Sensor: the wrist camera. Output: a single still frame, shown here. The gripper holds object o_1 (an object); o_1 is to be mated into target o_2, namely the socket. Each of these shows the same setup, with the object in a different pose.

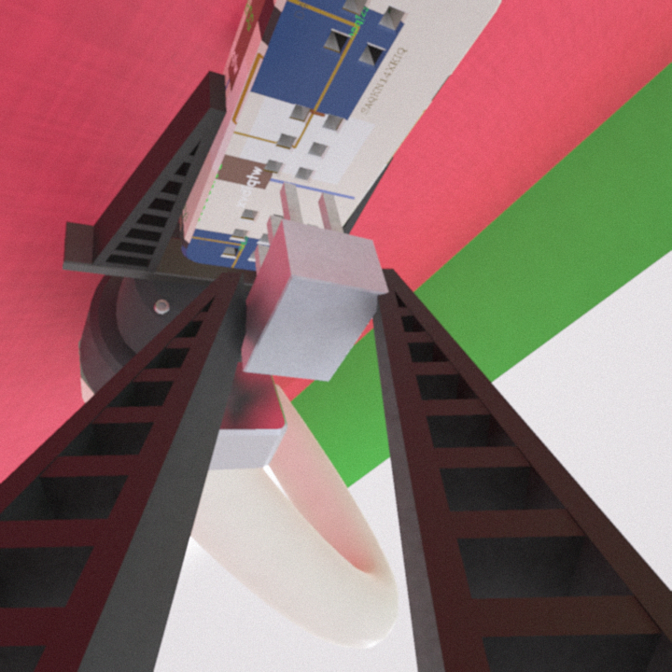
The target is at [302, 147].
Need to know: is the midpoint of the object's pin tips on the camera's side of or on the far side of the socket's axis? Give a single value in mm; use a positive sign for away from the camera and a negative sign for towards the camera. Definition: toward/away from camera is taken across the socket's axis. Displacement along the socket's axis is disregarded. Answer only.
-4
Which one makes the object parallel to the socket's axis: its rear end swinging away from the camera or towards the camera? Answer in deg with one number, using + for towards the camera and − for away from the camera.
-10.5
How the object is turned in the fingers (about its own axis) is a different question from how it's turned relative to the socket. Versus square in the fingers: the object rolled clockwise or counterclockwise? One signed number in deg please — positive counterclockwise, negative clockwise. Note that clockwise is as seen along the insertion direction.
-25.3
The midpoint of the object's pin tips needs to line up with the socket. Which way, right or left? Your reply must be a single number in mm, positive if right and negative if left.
5
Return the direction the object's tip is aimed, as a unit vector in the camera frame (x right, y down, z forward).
[-0.17, -0.77, 0.61]

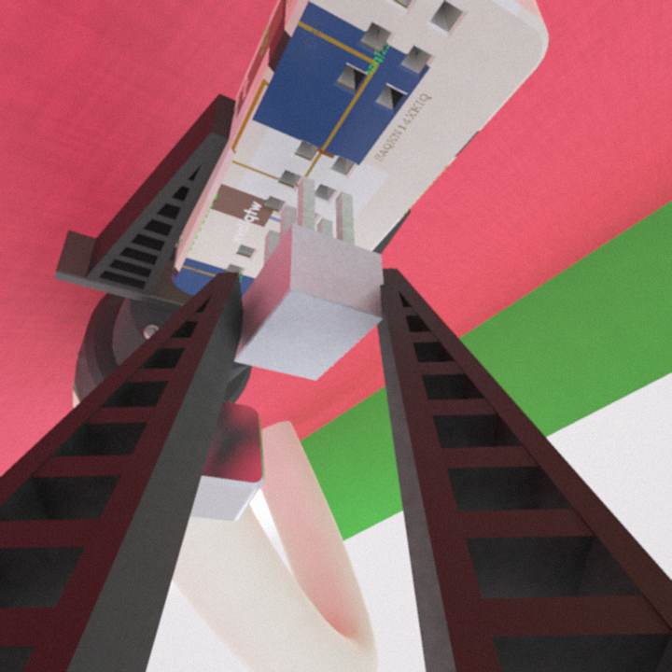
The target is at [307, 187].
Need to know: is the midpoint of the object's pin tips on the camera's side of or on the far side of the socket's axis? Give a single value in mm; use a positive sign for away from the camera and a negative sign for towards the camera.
0
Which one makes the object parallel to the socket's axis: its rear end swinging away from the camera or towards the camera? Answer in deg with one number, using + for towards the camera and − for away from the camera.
0.0
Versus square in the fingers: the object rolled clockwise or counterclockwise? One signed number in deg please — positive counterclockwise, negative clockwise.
-29.7
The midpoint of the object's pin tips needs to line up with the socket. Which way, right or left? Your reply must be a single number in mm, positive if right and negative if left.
0
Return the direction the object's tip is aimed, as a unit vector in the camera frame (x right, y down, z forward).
[-0.02, -0.85, 0.53]

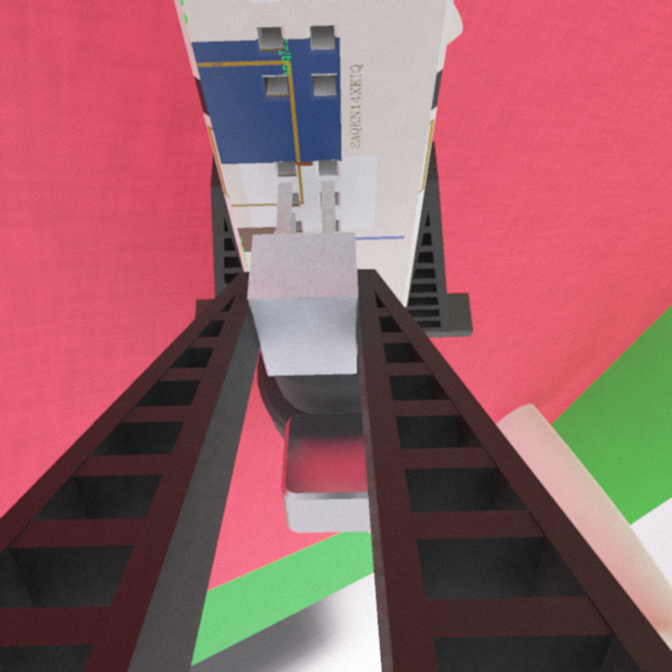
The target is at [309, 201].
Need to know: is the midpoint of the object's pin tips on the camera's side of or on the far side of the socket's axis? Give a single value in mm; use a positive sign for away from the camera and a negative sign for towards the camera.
0
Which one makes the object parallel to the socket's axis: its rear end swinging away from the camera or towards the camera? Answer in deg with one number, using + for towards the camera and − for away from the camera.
0.0
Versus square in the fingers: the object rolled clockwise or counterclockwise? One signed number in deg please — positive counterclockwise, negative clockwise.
0.0
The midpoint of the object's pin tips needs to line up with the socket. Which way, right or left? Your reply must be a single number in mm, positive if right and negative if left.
0
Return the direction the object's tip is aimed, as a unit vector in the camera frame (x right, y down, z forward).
[-0.02, -0.85, 0.53]

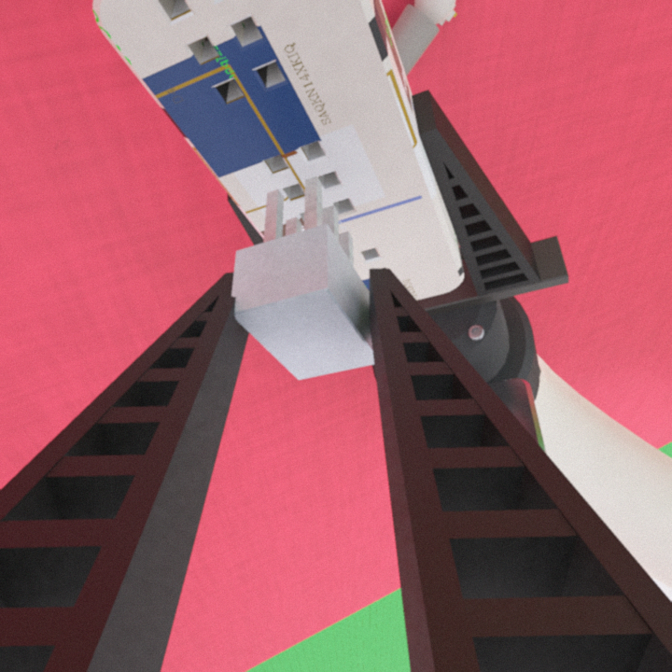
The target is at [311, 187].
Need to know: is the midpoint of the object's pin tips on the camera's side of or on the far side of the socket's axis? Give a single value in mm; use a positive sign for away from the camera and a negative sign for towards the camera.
0
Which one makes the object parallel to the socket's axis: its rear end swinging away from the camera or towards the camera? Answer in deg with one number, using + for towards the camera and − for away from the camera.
0.1
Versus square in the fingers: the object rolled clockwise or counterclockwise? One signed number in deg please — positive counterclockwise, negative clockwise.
21.3
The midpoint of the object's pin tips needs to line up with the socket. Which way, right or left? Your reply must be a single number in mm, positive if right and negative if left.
0
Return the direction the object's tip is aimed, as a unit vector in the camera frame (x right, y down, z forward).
[-0.02, -0.85, 0.53]

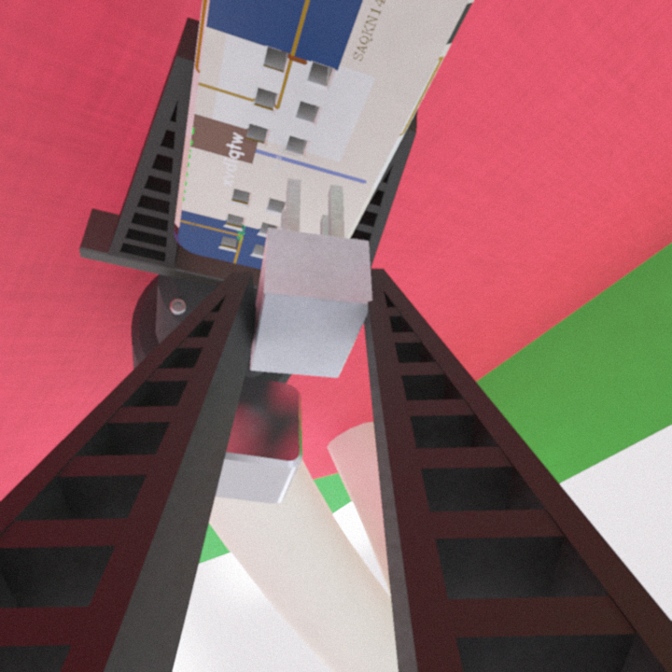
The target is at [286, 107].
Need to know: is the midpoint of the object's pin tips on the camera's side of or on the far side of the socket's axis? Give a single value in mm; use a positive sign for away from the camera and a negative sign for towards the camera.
16
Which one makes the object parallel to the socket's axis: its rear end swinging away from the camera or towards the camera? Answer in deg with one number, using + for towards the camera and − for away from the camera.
0.5
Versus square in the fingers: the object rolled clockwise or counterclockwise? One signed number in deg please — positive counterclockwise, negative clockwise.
-13.4
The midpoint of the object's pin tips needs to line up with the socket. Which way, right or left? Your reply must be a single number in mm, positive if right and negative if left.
-6
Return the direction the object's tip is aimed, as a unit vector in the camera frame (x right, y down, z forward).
[-0.02, -0.85, 0.53]

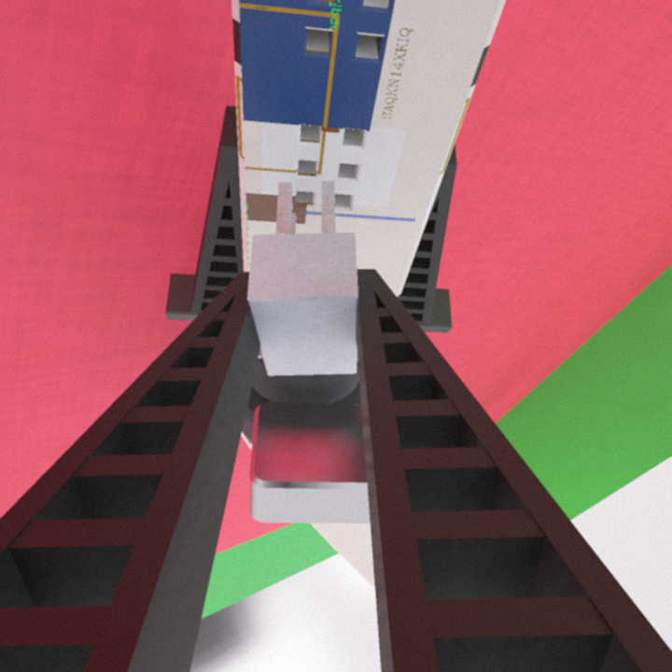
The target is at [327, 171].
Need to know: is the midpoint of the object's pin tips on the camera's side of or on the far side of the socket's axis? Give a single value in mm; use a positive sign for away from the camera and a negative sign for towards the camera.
6
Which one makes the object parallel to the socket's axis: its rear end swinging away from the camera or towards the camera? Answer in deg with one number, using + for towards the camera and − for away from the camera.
0.0
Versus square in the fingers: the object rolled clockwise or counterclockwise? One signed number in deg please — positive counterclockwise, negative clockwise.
0.0
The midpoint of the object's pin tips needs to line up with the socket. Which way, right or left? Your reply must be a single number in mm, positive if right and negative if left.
4
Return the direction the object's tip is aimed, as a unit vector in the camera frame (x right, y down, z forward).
[-0.02, -0.85, 0.53]

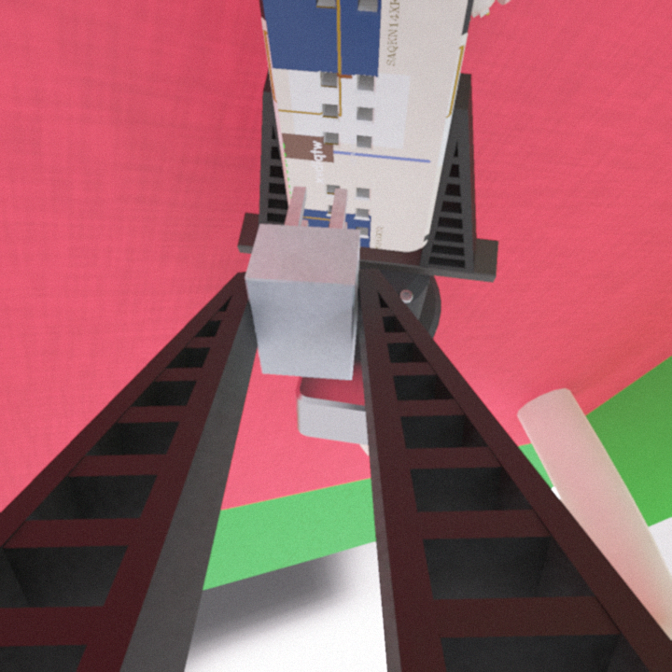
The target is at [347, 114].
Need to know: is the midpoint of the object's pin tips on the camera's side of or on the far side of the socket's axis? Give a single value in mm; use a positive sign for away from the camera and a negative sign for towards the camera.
2
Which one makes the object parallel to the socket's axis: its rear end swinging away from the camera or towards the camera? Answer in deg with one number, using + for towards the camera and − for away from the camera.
-12.1
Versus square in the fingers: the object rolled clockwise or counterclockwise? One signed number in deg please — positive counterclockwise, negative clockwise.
-1.1
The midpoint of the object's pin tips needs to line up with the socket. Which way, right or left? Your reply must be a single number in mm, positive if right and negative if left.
0
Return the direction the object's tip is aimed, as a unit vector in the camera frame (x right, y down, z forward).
[0.09, -0.76, 0.64]

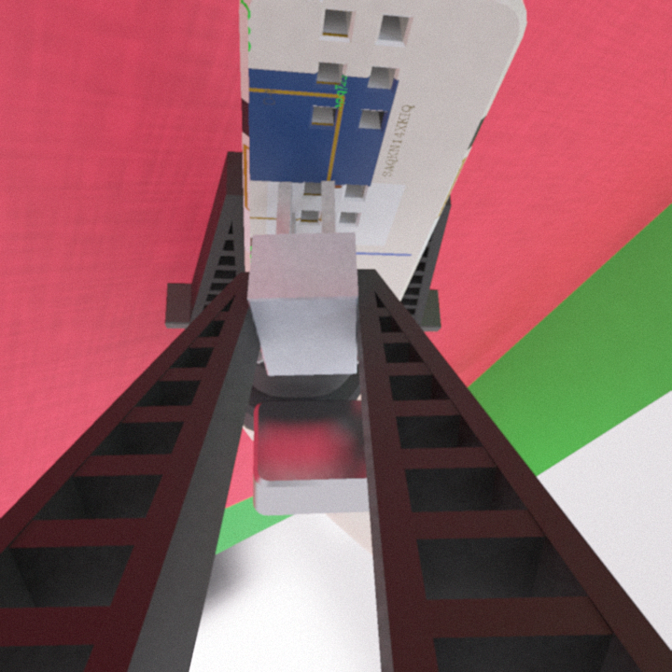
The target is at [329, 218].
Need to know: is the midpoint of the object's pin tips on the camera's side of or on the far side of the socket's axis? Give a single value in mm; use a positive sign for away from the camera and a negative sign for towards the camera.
-2
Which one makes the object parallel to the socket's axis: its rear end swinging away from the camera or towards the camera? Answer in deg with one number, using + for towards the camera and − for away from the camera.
-5.2
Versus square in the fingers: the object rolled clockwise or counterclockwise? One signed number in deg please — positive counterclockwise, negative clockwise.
0.0
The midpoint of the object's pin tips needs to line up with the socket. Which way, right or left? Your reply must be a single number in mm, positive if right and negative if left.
4
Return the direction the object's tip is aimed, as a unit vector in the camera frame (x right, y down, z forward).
[-0.02, -0.85, 0.53]
